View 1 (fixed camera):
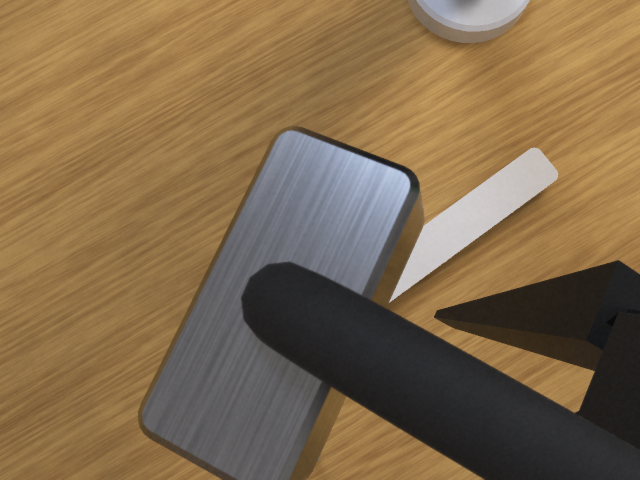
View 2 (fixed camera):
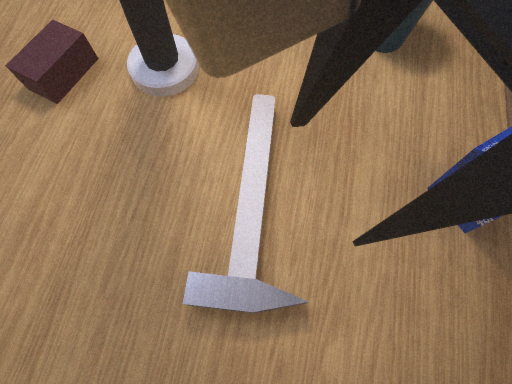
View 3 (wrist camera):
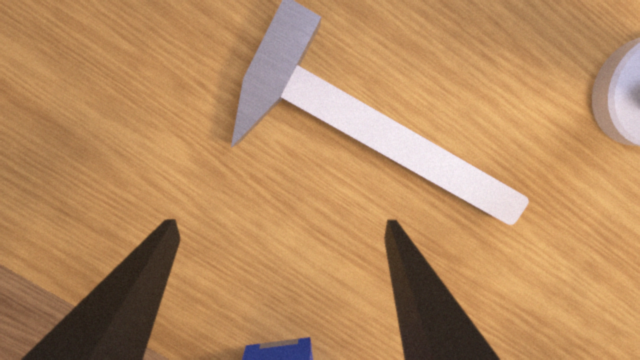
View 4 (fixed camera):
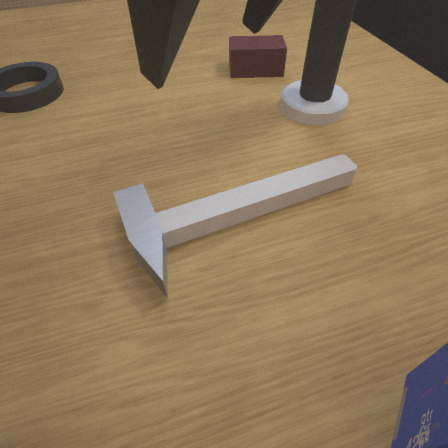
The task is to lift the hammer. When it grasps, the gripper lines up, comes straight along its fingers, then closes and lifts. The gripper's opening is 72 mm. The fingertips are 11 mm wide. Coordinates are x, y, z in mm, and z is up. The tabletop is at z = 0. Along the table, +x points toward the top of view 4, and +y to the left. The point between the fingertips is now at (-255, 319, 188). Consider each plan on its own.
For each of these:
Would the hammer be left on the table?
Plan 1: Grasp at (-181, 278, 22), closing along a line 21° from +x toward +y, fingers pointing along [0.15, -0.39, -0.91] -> Yes
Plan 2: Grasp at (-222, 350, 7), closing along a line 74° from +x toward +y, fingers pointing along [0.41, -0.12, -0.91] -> Yes
